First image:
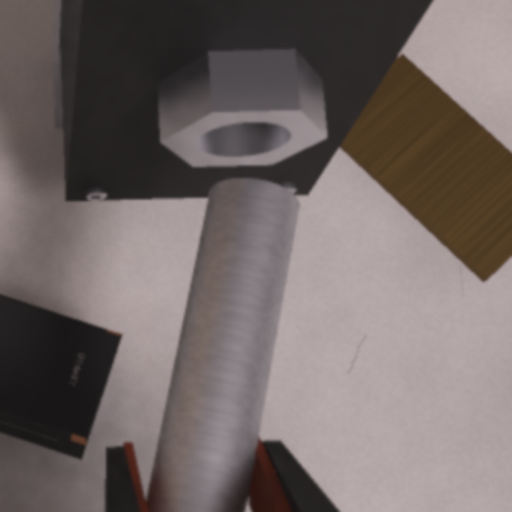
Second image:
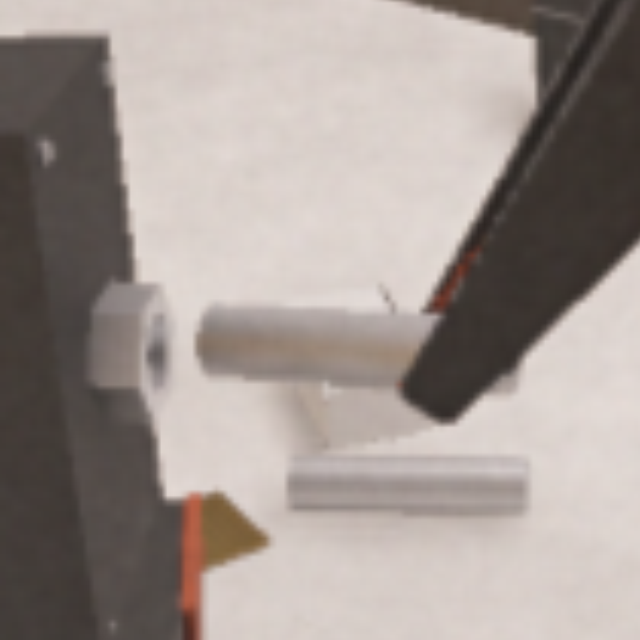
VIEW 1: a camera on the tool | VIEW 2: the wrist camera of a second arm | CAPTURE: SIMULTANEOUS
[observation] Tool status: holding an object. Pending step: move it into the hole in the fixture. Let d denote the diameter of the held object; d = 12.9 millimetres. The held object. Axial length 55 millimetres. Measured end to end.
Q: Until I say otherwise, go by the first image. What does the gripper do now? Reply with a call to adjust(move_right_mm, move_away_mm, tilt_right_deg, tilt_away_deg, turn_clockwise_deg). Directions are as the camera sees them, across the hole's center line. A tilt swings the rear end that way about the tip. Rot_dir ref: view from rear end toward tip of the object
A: adjust(-0.8, 2.5, 13, 9, 0)
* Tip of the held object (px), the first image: [254, 200]
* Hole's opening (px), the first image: [243, 140]
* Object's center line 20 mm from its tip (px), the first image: [229, 327]
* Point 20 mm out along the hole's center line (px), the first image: [253, 269]
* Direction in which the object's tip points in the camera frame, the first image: [0.24, -0.91, 0.34]
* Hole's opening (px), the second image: [158, 353]
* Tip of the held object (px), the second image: [214, 340]
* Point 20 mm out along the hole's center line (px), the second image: [269, 356]
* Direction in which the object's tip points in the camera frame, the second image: [-0.86, -0.03, 0.51]
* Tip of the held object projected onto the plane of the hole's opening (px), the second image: [157, 338]
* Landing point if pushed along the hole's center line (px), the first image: [249, 133]
